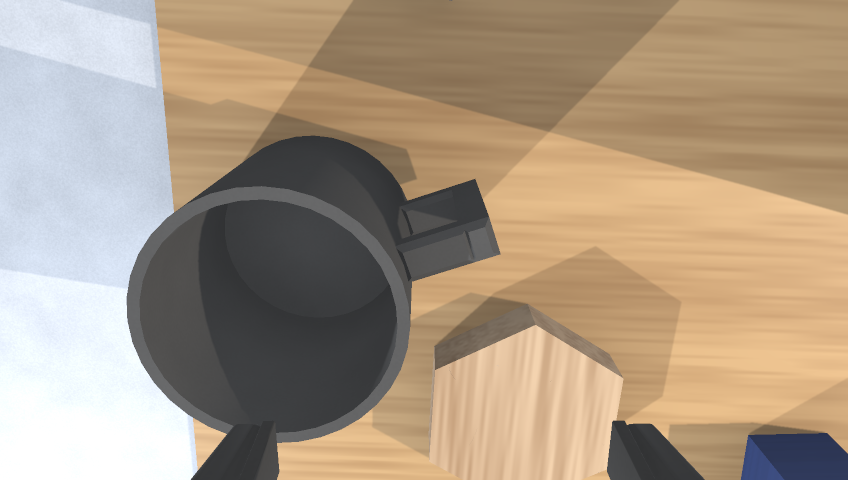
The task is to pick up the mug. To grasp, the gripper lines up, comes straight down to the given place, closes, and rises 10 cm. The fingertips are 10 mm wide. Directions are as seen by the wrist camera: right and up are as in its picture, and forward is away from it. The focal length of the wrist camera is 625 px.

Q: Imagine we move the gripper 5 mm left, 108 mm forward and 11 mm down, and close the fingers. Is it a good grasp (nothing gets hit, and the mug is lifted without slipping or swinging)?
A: No.
